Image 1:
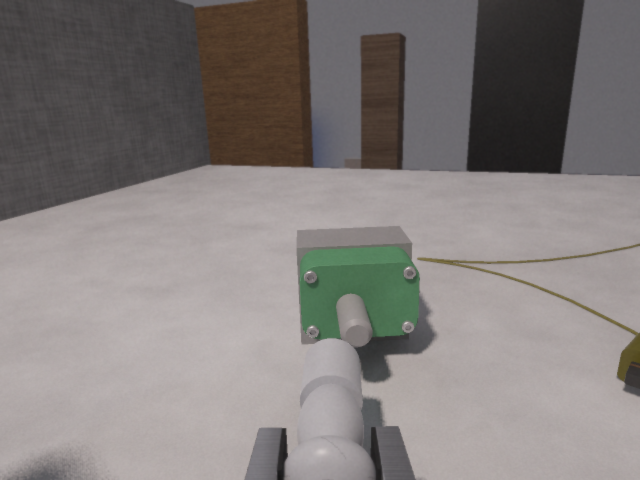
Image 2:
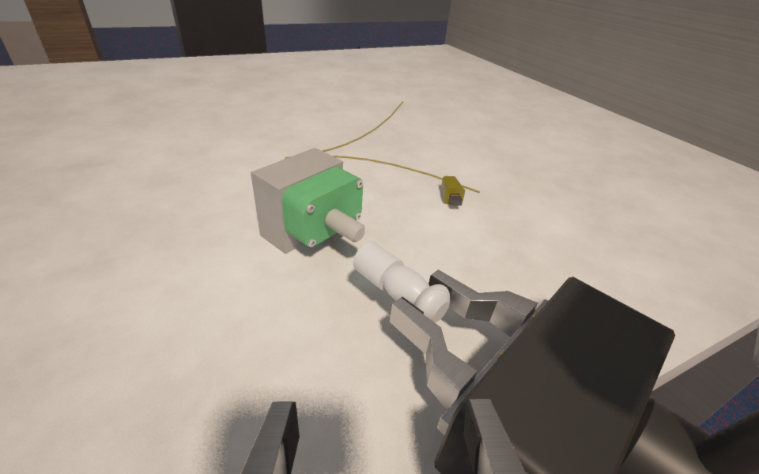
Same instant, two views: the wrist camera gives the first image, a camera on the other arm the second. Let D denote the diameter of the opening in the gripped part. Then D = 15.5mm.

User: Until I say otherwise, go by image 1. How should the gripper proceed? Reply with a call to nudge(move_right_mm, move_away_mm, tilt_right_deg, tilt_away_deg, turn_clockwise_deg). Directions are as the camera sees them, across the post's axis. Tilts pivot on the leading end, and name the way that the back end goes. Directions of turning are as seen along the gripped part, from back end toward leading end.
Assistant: nudge(12.2, -0.5, 4, 0, 0)
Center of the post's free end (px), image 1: x=357, y=335
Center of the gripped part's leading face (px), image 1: x=332, y=362
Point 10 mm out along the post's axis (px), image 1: x=359, y=347
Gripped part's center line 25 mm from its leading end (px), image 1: x=331, y=403
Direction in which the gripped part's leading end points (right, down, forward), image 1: [0.04, -0.32, 0.95]
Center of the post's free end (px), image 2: x=360, y=234
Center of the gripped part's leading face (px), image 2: x=365, y=255
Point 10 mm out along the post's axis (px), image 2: x=370, y=241
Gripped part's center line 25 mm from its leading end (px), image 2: x=392, y=275
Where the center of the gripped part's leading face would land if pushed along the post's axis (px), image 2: x=347, y=244
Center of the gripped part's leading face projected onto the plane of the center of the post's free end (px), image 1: x=329, y=341
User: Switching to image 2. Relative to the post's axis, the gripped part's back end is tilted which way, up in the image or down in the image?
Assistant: Down
